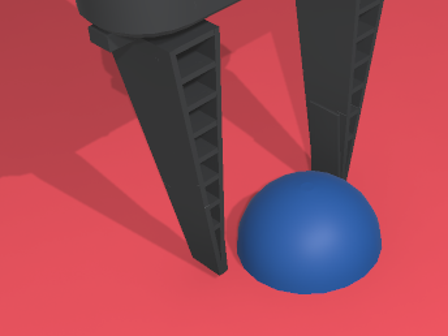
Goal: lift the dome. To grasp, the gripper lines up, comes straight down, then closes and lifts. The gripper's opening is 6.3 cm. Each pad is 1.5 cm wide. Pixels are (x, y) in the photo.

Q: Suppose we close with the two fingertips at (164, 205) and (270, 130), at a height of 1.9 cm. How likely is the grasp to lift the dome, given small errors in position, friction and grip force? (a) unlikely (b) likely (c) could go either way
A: a
